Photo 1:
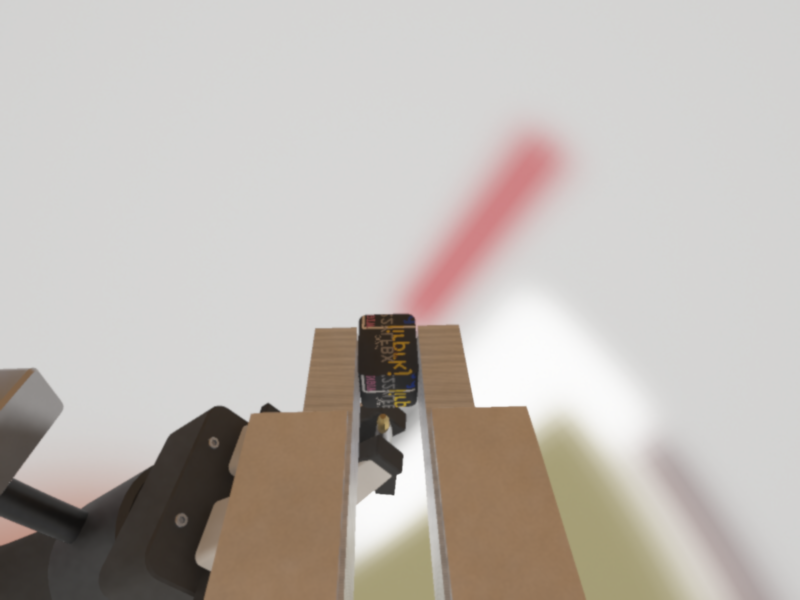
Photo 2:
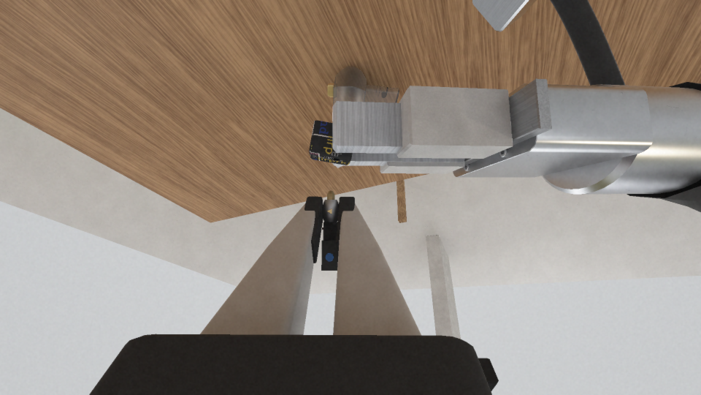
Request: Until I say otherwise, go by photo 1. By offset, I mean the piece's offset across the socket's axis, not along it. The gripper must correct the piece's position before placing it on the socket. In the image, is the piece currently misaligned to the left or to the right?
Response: To the left
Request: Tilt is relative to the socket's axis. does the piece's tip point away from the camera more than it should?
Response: yes
